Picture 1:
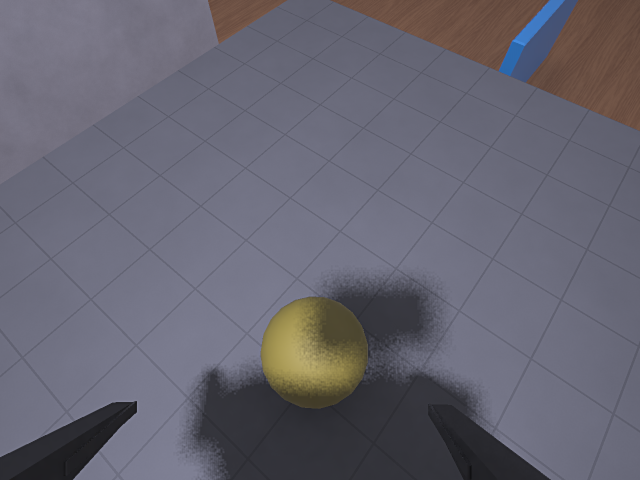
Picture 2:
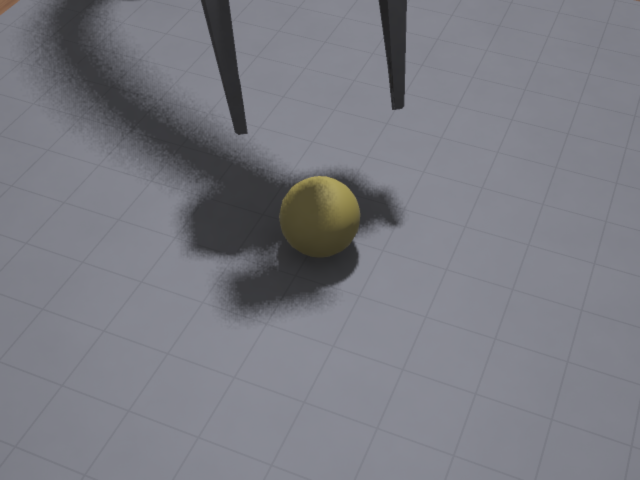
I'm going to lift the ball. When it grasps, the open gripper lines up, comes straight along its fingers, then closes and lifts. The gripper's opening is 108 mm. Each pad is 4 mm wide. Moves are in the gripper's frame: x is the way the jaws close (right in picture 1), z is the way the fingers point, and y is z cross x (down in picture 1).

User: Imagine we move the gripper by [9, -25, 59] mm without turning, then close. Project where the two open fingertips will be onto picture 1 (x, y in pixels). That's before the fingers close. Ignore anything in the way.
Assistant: [209, 311] and [413, 312]

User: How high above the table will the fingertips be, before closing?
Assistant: 49 mm

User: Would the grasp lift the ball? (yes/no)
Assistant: no

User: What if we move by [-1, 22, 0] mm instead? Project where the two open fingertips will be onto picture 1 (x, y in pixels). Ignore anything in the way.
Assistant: [135, 464] and [425, 467]

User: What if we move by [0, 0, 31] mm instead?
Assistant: [171, 376] and [408, 378]

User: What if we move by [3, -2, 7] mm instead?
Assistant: [153, 392] and [430, 394]

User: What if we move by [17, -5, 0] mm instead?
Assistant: [181, 393] and [473, 395]

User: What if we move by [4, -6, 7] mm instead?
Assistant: [156, 383] and [433, 385]
